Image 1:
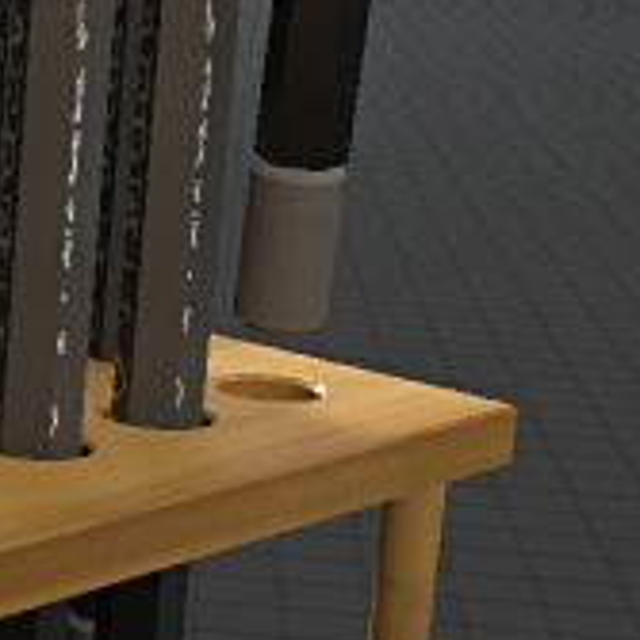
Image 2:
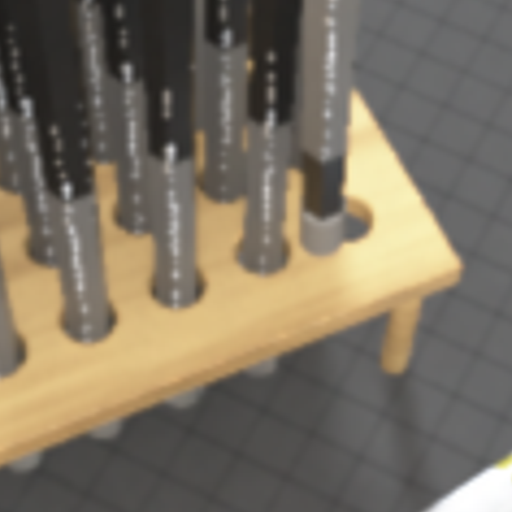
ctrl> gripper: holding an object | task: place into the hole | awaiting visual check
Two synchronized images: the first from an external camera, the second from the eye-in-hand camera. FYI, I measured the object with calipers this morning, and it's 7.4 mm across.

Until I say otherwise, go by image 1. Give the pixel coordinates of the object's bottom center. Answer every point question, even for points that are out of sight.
(277, 326)

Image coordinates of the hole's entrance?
(268, 387)

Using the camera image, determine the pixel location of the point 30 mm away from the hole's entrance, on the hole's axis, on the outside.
(302, 36)

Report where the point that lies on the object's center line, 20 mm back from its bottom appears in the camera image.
(309, 86)

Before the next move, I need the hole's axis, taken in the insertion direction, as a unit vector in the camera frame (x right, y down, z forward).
[-0.04, 0.97, 0.25]

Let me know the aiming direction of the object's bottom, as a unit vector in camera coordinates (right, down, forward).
[-0.04, 0.92, 0.39]

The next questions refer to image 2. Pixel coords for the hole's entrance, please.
(346, 218)

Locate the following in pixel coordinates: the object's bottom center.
(321, 238)

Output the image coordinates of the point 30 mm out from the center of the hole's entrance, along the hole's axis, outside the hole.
(361, 110)

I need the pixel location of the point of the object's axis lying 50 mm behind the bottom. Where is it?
(328, 82)

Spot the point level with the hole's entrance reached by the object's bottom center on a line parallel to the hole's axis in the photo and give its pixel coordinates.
(318, 262)

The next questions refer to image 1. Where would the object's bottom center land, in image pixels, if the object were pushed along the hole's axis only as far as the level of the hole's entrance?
(269, 416)

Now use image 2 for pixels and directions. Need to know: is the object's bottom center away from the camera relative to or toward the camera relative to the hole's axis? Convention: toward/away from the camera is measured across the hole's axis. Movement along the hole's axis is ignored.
Toward

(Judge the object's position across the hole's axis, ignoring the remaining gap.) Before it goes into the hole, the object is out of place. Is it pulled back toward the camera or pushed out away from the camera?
Pulled back

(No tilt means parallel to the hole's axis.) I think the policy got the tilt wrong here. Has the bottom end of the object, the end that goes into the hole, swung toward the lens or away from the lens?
away

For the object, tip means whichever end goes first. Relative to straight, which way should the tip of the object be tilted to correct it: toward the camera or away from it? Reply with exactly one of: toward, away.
toward

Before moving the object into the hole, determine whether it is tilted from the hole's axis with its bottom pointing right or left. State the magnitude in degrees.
Right, 1°

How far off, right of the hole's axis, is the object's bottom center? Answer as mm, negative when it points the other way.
-3.7

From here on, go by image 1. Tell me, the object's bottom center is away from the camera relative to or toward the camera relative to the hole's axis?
Toward

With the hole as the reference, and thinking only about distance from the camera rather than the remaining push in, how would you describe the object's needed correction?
Further from the camera
